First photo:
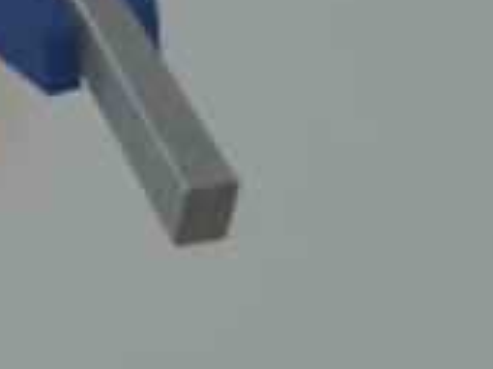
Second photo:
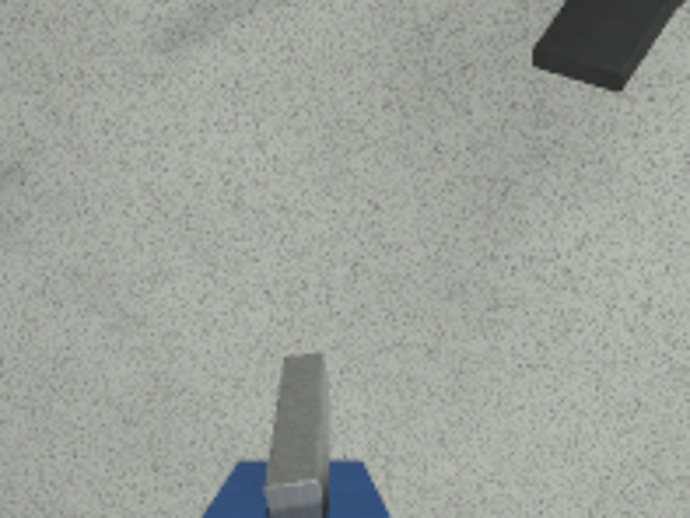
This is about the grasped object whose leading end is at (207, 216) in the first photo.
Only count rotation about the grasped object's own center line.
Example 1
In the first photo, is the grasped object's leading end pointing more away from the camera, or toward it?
Toward
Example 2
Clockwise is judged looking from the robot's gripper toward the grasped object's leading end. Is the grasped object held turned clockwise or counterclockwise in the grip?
Counterclockwise
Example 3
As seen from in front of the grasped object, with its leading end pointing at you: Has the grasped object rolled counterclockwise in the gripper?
No
